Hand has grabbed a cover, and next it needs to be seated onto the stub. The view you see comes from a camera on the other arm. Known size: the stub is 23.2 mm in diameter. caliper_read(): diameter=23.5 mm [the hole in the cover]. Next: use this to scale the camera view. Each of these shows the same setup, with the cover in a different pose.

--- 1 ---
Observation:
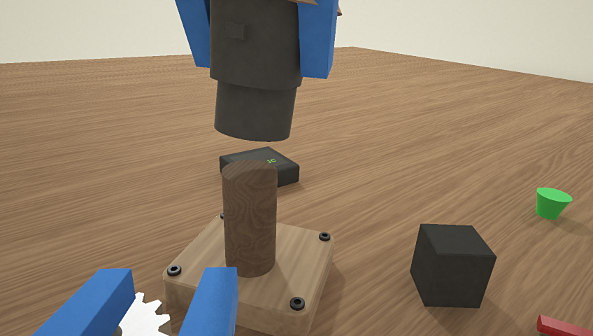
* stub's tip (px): (249,170)

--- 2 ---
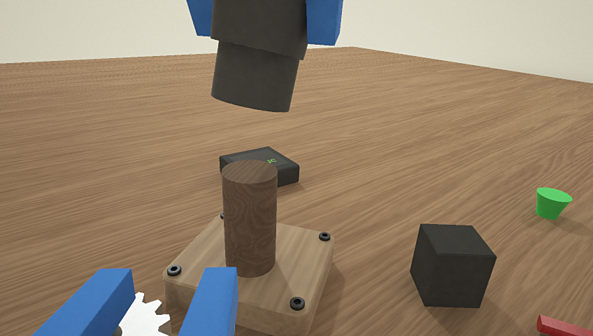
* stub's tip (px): (249,170)

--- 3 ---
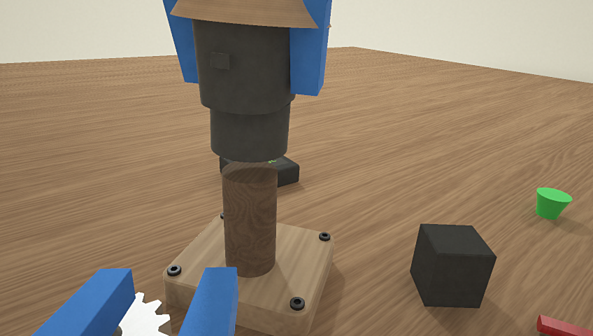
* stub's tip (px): (249,170)

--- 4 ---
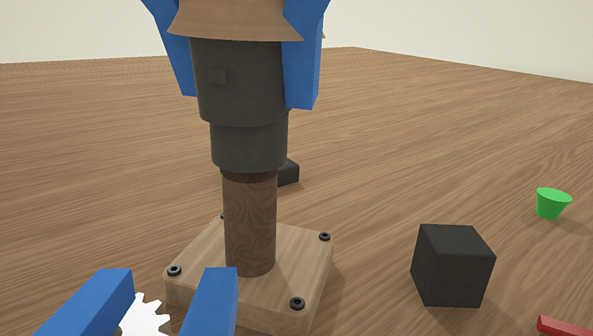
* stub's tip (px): (249,170)

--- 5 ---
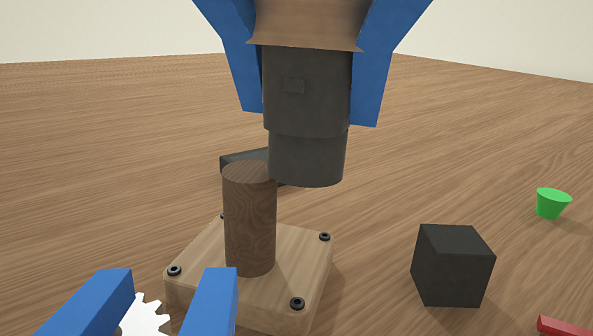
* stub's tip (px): (249,170)

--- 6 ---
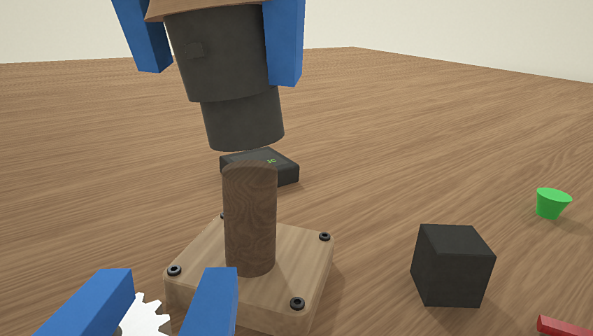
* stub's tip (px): (249,170)

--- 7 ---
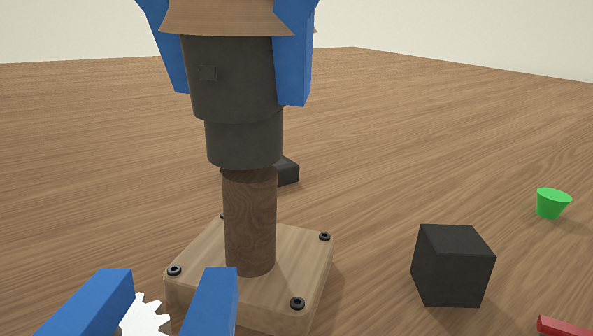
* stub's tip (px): (249,170)
